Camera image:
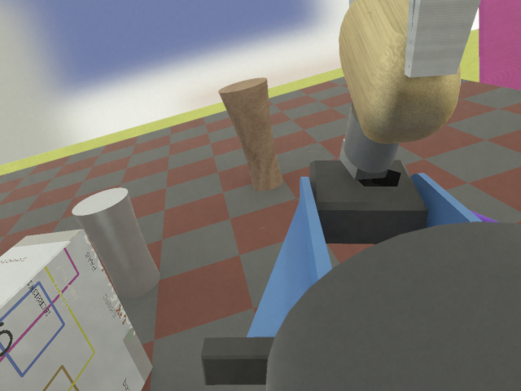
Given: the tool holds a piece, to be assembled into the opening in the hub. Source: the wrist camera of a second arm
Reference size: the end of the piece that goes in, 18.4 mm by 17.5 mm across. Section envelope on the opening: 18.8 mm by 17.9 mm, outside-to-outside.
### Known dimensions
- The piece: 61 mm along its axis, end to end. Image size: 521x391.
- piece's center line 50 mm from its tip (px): (397, 44)
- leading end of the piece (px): (364, 163)
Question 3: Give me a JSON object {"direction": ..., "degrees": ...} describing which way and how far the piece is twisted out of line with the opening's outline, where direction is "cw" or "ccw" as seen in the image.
{"direction": "ccw", "degrees": 9.0}
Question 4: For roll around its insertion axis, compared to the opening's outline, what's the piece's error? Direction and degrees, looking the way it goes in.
Counterclockwise 9.0°
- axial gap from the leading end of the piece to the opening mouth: 4 mm
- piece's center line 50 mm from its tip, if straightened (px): (376, 20)
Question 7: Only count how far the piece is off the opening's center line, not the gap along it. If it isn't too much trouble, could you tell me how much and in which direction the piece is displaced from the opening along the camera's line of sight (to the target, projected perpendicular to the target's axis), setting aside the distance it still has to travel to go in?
2 mm away from the camera
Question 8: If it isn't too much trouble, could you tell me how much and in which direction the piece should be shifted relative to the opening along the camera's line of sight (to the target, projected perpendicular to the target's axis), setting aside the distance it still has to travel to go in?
2 mm toward the camera
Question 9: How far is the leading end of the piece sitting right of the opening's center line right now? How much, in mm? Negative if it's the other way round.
-5
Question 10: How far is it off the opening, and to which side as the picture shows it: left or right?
5 mm to the left
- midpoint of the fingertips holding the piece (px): (393, 54)
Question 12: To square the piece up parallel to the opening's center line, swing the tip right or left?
right
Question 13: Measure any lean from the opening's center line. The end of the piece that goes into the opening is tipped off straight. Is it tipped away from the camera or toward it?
away
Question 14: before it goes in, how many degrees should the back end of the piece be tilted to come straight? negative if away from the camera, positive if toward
-22.3°
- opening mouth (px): (377, 176)
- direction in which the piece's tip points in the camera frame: [0.02, 0.60, 0.80]
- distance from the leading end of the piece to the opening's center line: 5 mm
